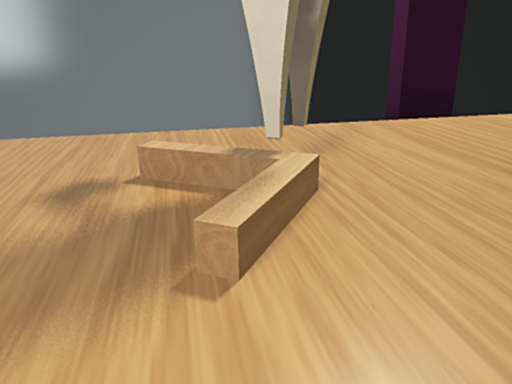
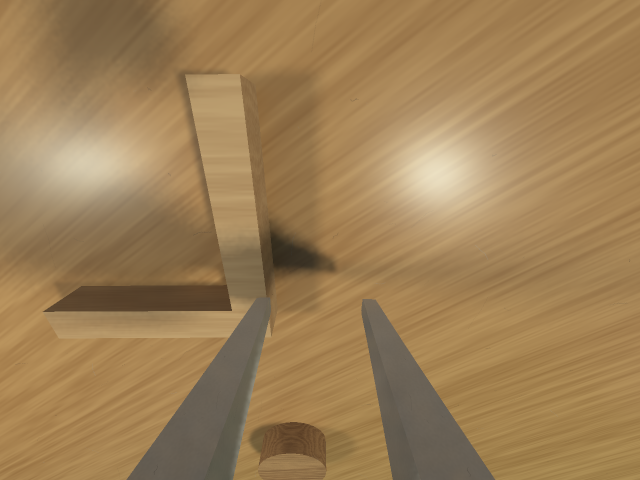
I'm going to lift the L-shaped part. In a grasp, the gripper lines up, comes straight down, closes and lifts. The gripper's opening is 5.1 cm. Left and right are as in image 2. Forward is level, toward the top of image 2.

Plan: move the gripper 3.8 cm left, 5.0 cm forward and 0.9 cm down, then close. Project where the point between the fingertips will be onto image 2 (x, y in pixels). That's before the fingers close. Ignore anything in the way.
(241, 213)

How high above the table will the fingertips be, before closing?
2.6 cm

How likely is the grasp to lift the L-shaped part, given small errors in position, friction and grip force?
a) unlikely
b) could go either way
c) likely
b

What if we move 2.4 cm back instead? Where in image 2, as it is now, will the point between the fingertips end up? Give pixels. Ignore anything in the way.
(316, 336)

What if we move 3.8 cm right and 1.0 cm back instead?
(381, 318)

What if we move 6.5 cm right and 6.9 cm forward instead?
(462, 178)

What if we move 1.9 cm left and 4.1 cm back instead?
(286, 356)

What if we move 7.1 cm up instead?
(313, 463)

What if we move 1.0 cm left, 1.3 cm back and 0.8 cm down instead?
(299, 312)

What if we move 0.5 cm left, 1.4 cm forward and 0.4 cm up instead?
(306, 287)

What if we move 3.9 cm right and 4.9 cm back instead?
(378, 365)
